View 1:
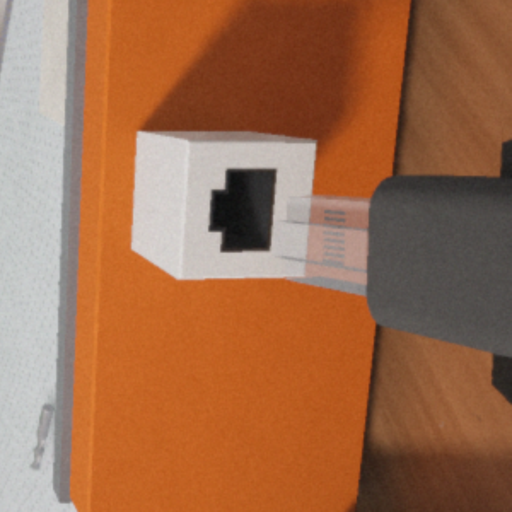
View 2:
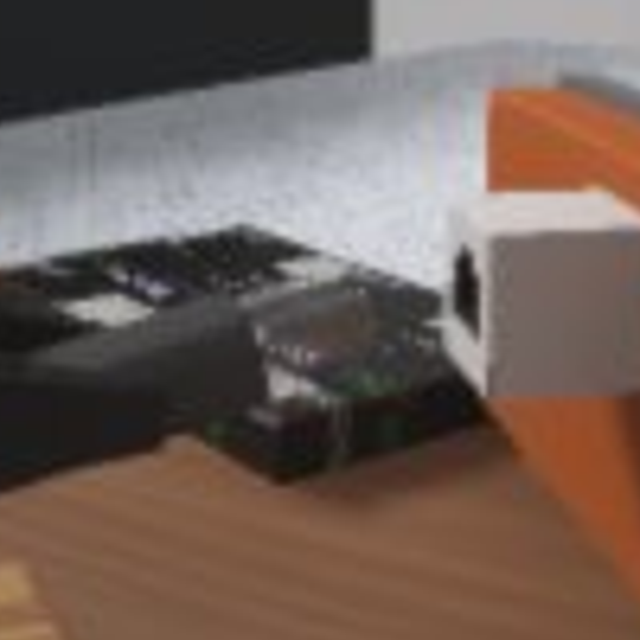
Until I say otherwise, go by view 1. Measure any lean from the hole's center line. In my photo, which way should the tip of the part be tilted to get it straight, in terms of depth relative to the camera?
Away from the camera
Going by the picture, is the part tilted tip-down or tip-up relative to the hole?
tip-down
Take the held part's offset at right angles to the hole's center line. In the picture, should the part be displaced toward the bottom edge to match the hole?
No
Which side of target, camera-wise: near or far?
Far.
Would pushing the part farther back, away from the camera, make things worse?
Yes
